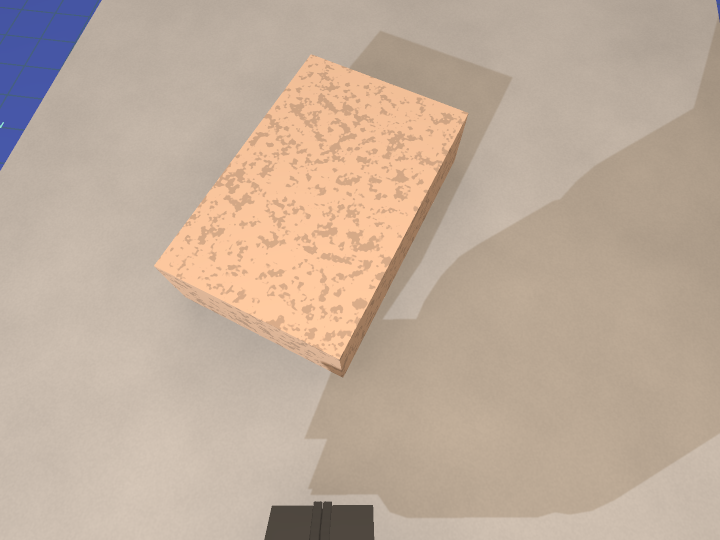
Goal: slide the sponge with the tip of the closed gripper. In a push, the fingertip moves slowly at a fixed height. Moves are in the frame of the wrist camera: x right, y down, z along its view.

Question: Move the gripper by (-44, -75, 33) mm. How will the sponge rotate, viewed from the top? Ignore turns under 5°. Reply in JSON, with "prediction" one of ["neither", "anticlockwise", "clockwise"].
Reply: {"prediction": "clockwise"}
